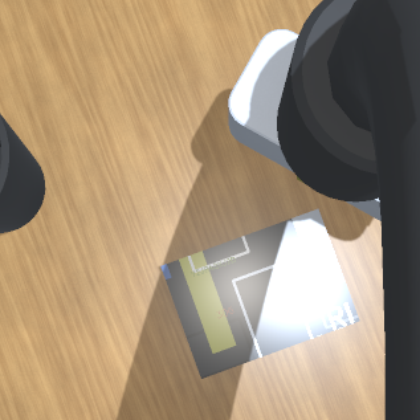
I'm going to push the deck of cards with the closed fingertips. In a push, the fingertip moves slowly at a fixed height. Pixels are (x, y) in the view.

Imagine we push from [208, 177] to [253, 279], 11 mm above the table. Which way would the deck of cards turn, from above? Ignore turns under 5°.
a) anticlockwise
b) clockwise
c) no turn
c
